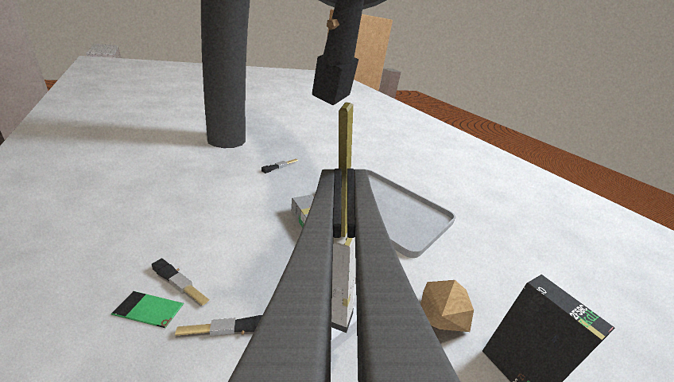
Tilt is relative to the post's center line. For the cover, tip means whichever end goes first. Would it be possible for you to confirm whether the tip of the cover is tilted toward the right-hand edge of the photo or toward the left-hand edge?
It is tilted toward the left-hand edge.
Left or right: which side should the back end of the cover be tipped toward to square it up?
Left
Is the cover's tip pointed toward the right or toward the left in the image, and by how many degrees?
Toward the left, 12°
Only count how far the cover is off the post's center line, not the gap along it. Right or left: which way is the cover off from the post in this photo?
It's off to the left.
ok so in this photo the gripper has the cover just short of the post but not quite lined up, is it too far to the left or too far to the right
too far to the left
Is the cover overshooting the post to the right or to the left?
left
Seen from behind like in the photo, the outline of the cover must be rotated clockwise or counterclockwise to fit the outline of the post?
counterclockwise
